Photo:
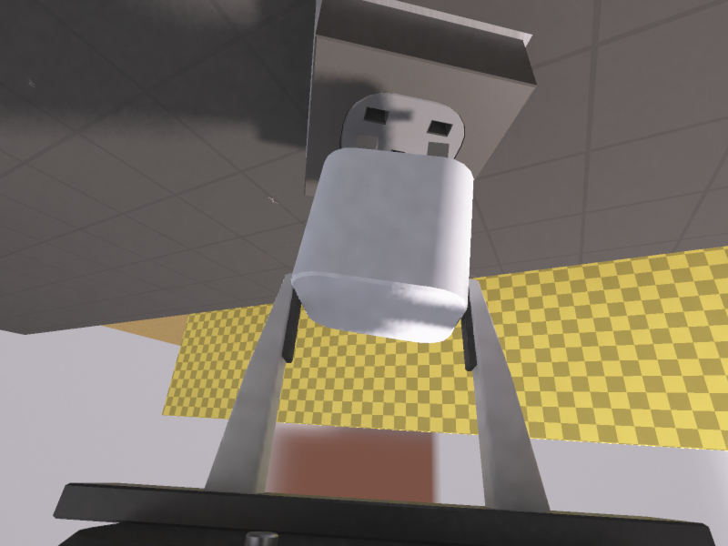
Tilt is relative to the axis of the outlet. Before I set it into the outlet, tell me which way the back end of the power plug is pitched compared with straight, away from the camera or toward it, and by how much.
Away from the camera by 2.6°
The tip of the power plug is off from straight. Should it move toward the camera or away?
away
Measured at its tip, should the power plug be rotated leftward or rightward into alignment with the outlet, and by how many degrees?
Leftward, 7.4°
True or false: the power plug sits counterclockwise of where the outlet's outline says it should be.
True.
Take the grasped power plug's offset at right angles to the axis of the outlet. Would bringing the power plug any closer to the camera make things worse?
Yes
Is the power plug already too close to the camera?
Yes
